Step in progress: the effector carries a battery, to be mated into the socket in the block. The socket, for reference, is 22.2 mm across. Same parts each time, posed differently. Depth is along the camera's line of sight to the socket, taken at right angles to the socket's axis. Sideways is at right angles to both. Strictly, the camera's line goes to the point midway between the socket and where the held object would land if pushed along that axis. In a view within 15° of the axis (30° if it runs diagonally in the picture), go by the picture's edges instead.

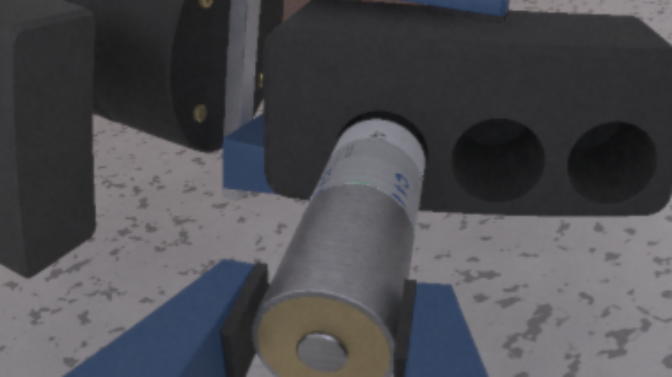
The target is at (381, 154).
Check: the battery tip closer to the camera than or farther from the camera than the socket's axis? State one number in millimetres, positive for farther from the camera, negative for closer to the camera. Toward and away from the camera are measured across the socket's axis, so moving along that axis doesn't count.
0.0
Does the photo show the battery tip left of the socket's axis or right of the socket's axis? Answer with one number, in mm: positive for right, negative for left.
0.0
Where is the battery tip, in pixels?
(379, 160)

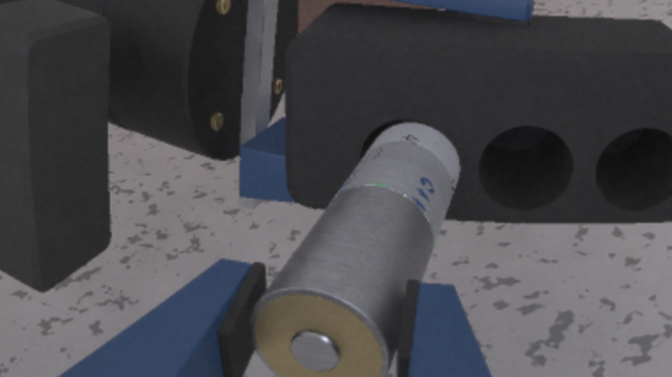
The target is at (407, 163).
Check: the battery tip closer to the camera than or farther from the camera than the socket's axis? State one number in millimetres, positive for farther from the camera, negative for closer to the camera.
-0.7
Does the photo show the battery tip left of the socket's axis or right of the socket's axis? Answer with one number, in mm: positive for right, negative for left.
1.7
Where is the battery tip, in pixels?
(414, 164)

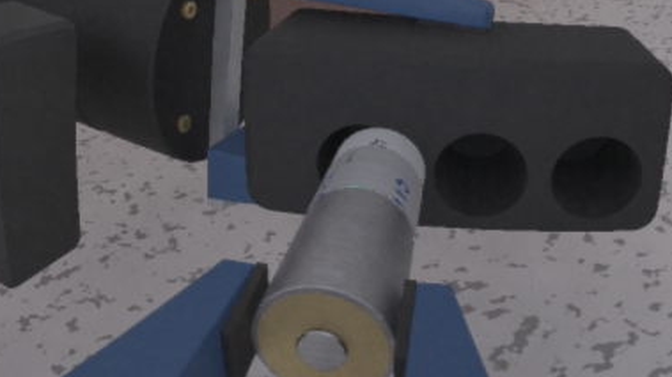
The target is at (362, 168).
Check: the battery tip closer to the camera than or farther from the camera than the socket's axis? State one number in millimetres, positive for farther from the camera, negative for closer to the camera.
-1.8
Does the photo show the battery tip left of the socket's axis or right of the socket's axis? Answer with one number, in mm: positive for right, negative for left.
3.9
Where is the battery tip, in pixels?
(379, 169)

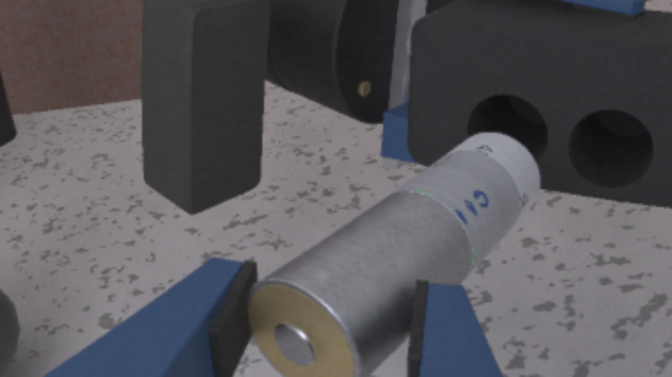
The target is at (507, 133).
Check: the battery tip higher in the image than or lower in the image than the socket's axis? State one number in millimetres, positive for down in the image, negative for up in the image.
-1.6
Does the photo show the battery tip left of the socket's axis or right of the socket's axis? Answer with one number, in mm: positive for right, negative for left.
6.2
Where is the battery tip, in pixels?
(496, 175)

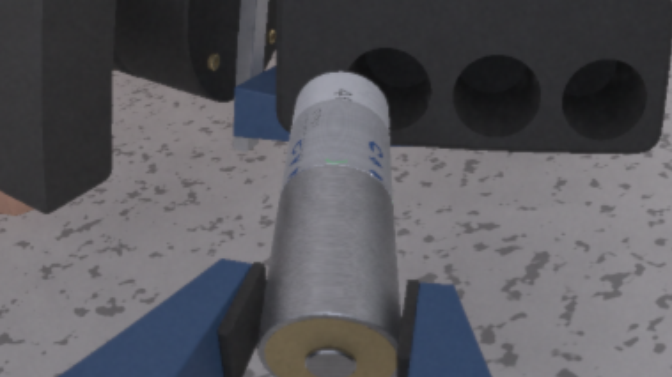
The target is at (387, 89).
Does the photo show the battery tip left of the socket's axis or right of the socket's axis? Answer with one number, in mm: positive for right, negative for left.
-7.7
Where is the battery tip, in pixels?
(342, 111)

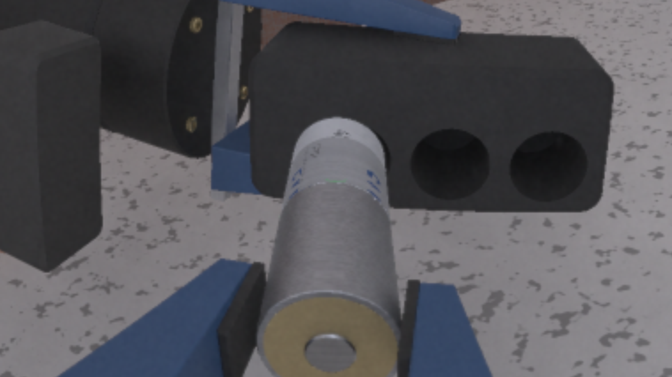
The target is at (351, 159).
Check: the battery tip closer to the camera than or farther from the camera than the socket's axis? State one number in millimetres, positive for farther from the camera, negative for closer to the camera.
-12.8
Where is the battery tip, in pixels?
(339, 158)
